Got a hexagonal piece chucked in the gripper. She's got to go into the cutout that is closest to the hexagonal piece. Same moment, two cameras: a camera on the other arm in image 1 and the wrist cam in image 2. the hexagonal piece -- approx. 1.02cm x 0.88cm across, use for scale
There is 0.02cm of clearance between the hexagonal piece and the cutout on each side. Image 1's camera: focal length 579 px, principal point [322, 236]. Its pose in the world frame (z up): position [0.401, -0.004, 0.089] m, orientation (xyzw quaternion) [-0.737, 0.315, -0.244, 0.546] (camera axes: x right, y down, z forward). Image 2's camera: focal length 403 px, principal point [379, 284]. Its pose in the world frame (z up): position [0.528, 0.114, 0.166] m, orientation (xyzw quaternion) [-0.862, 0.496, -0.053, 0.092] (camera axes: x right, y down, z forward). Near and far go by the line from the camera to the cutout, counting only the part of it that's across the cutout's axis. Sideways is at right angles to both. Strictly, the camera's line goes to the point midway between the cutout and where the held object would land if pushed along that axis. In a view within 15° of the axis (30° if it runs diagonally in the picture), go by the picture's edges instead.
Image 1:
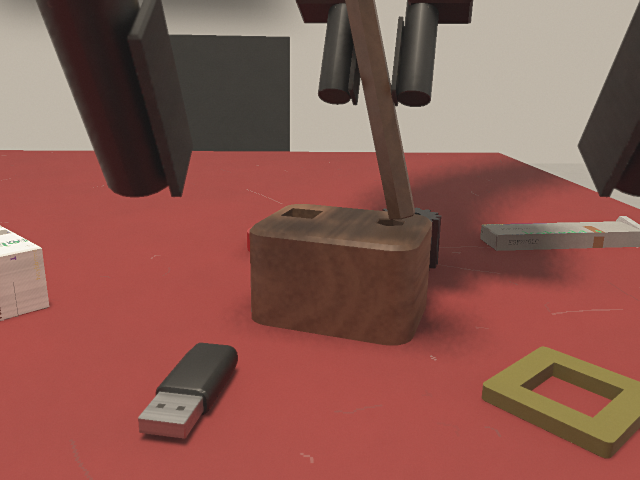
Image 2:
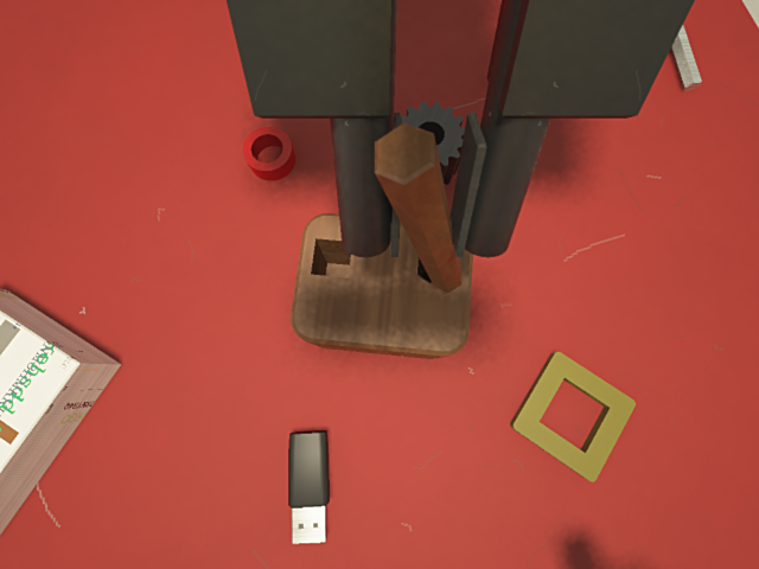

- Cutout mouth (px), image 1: [390, 222]
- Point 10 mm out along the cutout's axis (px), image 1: [391, 194]
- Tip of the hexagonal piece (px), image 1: [402, 216]
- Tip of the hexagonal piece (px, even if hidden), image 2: [447, 278]
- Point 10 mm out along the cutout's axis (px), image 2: [435, 259]
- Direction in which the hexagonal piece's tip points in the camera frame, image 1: [0.22, 0.95, 0.21]
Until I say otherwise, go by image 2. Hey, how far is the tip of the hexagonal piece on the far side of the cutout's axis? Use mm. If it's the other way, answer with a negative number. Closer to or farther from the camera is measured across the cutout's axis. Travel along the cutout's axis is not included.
-1.4
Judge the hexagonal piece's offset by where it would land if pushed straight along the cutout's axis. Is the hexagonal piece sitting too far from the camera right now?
No
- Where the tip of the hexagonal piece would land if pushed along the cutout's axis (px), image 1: [401, 226]
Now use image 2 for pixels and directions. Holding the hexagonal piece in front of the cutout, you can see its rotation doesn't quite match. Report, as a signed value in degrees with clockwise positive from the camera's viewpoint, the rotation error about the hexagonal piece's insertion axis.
-6 degrees
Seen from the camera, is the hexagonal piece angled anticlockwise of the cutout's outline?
Yes
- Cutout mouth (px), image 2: [431, 267]
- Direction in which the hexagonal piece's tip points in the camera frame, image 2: [0.24, 0.22, 0.94]
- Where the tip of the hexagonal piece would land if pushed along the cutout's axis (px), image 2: [445, 280]
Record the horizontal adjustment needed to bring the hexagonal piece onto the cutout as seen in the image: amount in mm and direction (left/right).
6.4 mm left
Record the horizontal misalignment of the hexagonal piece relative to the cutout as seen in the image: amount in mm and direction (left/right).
6.4 mm right
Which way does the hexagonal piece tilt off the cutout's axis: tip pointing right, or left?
Right
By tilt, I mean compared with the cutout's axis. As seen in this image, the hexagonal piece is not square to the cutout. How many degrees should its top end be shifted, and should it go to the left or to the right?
12 degrees, to the right
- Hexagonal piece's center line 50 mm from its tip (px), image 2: [427, 221]
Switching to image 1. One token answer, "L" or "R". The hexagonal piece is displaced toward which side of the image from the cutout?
R
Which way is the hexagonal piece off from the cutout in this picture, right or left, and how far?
Right, 4.3 mm
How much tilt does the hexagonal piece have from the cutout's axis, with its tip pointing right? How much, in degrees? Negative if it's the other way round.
14
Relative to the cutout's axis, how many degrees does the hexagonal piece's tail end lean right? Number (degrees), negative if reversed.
-14
